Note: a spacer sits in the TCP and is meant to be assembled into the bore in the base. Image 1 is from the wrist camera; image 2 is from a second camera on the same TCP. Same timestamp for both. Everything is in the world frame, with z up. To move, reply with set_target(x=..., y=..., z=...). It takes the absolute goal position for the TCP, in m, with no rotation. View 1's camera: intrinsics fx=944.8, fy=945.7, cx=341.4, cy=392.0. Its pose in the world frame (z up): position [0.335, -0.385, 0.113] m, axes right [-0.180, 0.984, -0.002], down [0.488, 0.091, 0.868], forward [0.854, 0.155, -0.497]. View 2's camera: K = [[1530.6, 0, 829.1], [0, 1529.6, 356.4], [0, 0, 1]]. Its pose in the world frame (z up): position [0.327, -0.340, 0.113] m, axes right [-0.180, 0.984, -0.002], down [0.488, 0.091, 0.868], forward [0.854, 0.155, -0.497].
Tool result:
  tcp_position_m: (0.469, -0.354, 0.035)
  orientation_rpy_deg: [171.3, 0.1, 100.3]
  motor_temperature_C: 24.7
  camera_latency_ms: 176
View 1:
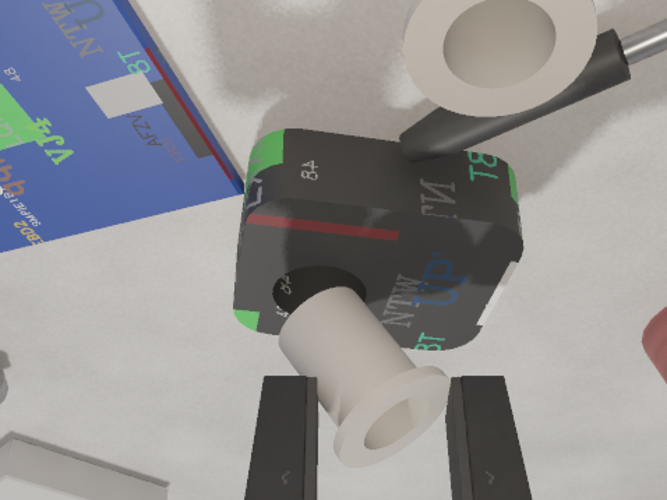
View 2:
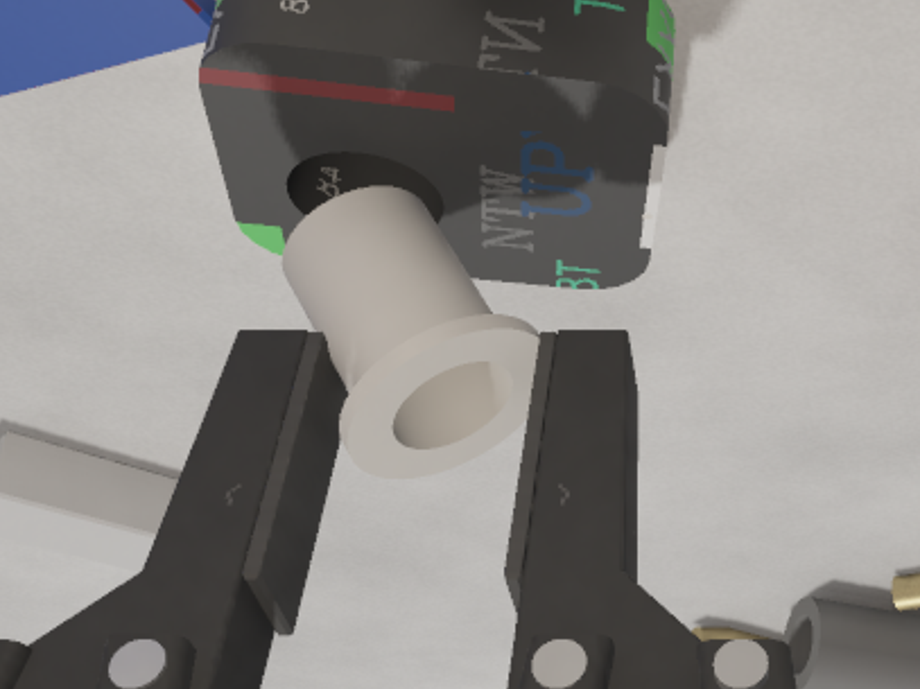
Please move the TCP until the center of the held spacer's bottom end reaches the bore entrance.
set_target(x=0.469, y=-0.354, z=0.029)
